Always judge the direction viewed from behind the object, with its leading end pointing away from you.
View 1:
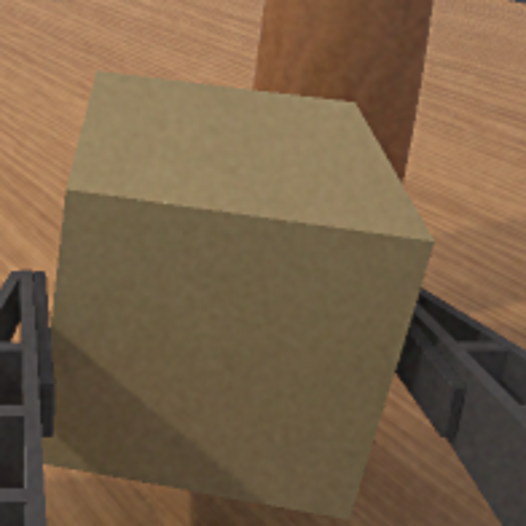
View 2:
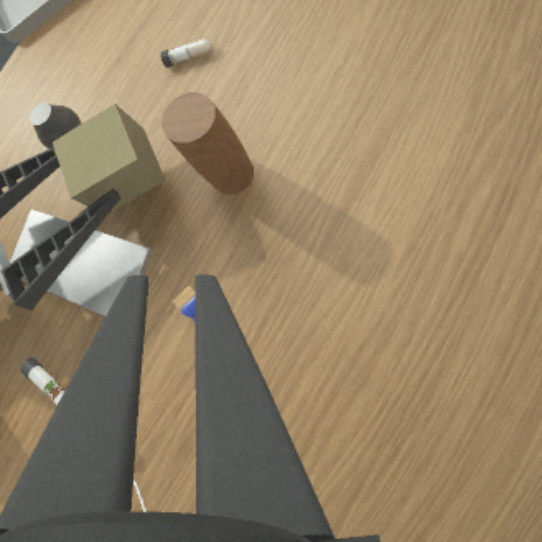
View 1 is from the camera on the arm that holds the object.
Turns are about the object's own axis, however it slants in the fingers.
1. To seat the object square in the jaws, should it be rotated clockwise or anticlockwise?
Anticlockwise
